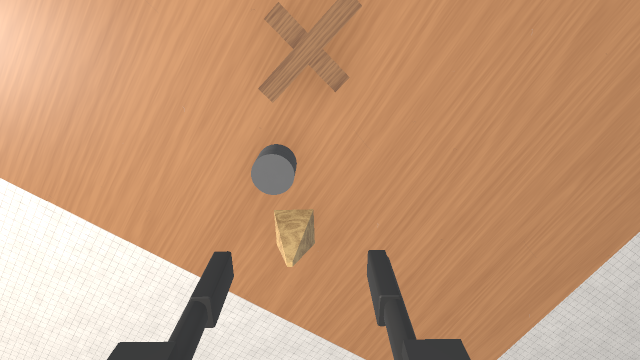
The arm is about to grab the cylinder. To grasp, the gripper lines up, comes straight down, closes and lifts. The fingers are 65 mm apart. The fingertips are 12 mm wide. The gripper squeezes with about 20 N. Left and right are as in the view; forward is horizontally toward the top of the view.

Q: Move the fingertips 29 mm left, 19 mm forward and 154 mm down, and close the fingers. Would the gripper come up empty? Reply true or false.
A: true

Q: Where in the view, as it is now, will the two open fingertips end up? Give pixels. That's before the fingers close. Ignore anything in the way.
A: (239, 144) and (312, 143)

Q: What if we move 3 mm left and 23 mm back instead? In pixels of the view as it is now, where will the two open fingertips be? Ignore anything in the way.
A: (231, 302) and (358, 301)

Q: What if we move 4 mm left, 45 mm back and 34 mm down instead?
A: (245, 292) and (349, 291)

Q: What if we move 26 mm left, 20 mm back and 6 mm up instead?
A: (179, 307) and (312, 306)

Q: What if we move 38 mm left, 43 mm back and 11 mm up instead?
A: (158, 350) and (288, 349)
